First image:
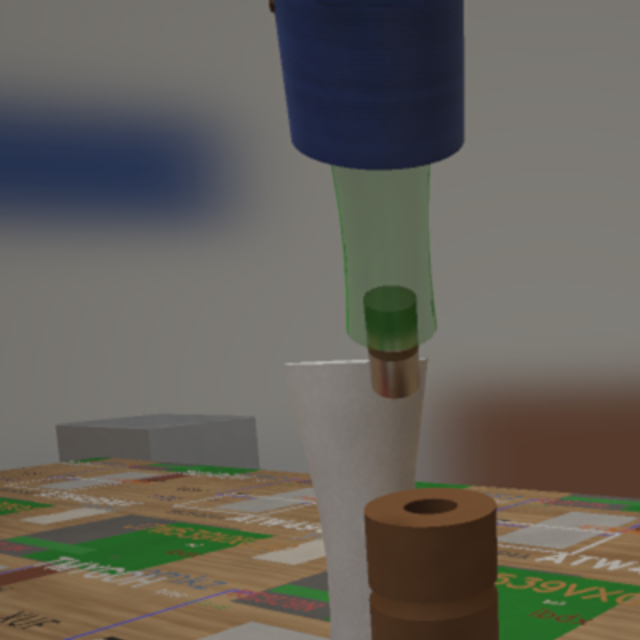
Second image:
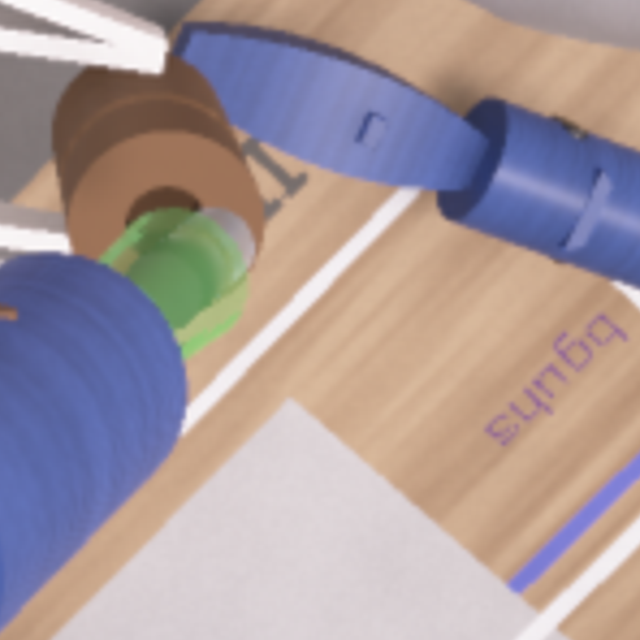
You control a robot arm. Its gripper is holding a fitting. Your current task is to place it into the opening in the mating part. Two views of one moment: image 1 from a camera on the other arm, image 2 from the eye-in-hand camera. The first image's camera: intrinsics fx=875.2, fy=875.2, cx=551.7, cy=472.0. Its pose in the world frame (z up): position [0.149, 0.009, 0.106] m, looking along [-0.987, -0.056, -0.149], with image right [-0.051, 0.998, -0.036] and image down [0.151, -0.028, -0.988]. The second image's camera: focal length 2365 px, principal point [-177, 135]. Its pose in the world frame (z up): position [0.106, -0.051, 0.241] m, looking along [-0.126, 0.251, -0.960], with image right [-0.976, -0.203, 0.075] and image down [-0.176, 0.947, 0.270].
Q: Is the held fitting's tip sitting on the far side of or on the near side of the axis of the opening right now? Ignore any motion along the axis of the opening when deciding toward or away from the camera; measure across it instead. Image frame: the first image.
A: Far side
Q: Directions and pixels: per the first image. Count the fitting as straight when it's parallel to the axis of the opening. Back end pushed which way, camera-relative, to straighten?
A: Away from the camera.
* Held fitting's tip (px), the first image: [395, 385]
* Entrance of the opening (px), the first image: [430, 505]
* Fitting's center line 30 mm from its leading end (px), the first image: [374, 70]
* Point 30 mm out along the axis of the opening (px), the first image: [418, 199]
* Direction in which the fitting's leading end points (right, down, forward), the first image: [-0.06, 0.76, 0.65]
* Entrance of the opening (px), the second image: [166, 225]
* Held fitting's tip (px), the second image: [218, 243]
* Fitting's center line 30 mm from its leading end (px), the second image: [27, 407]
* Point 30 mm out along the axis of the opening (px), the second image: [217, 397]
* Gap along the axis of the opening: 12.2 mm
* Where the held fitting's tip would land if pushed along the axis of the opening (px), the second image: [197, 184]
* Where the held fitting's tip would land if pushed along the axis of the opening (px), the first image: [401, 501]
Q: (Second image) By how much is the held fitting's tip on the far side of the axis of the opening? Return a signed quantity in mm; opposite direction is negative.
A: -2.1
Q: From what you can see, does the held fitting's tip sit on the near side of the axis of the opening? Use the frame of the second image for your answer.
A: Yes
